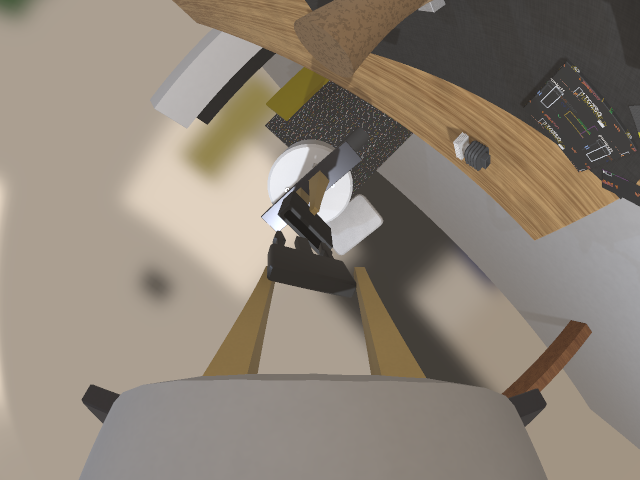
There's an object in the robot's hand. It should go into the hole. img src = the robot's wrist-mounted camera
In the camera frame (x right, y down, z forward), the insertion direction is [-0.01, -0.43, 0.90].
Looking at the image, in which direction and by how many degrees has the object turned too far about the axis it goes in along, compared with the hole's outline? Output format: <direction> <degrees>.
counterclockwise 29
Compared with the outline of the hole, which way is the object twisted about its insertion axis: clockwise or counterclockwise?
It's twisted counterclockwise.
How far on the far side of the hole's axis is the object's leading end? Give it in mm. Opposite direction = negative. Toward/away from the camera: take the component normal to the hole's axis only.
1.6
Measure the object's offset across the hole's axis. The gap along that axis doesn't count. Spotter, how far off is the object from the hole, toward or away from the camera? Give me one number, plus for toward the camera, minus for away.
-1.6 mm
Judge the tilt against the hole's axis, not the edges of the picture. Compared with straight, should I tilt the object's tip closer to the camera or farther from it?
Closer to the camera.
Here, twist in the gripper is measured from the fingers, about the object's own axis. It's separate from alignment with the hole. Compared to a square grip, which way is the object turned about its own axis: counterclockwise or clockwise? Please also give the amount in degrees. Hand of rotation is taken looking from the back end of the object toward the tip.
clockwise, 18 degrees
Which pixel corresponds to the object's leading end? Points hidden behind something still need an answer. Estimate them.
(300, 240)
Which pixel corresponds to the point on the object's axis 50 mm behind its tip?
(314, 282)
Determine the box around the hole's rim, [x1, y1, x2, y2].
[282, 209, 327, 252]
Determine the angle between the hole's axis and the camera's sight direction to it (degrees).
24 degrees
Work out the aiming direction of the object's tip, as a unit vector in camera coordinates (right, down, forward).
[-0.17, -0.32, 0.93]
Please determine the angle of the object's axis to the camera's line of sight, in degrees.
20 degrees
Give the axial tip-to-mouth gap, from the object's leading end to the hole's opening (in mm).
9.1 mm
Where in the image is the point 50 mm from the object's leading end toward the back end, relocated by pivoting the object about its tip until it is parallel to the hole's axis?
(293, 296)
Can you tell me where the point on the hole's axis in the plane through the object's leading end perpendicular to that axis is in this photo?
(305, 238)
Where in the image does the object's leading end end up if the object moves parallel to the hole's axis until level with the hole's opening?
(301, 233)
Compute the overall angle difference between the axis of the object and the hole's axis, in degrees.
11 degrees
